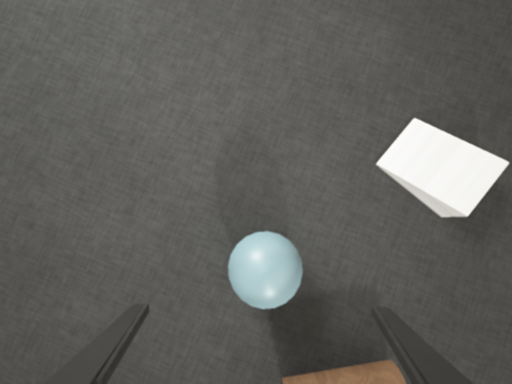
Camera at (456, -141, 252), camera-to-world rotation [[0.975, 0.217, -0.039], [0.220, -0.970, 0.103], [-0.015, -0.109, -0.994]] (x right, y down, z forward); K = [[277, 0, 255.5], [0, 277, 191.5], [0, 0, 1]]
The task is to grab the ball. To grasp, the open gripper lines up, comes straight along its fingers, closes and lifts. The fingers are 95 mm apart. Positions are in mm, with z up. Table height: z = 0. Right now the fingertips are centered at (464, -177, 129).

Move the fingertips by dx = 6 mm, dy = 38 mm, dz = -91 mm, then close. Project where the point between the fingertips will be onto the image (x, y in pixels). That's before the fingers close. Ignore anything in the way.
(278, 223)

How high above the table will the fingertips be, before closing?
38 mm

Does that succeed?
No.

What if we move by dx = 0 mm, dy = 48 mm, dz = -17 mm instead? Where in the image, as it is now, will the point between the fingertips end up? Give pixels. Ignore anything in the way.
(280, 202)

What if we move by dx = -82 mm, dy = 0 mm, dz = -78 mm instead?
(149, 248)

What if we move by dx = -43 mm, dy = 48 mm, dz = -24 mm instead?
(200, 184)

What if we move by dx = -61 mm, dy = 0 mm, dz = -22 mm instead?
(143, 267)

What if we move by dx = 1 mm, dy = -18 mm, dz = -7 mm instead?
(252, 343)

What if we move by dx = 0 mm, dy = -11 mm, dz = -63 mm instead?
(255, 296)

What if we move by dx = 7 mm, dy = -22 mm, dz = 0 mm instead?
(264, 364)
